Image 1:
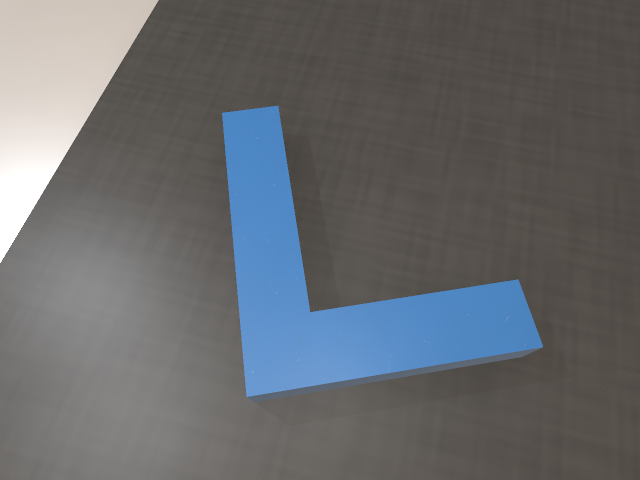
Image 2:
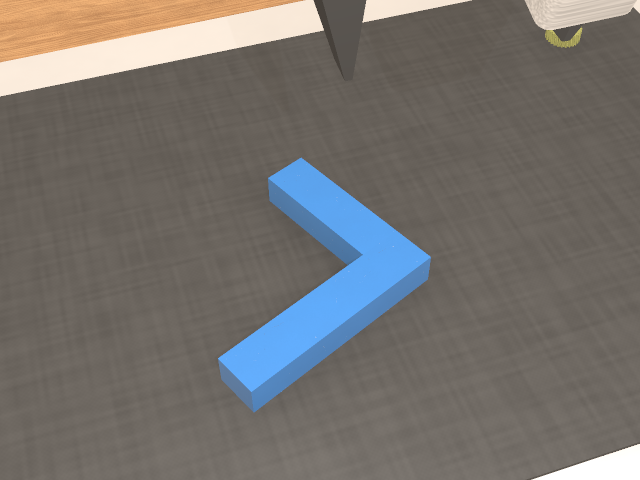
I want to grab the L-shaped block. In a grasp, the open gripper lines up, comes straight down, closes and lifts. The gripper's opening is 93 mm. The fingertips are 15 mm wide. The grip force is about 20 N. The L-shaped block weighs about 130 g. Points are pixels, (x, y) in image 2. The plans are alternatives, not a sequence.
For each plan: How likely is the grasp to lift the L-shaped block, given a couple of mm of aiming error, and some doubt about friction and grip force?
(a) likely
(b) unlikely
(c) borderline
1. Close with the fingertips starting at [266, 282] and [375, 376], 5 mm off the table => a
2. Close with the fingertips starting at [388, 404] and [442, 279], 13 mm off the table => b
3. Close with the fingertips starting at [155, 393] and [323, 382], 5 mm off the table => b
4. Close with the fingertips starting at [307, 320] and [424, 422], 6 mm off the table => b
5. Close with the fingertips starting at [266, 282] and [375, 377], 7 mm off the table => a
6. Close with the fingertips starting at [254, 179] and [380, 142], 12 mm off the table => c
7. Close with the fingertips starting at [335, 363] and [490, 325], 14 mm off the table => b
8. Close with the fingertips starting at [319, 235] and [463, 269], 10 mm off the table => b
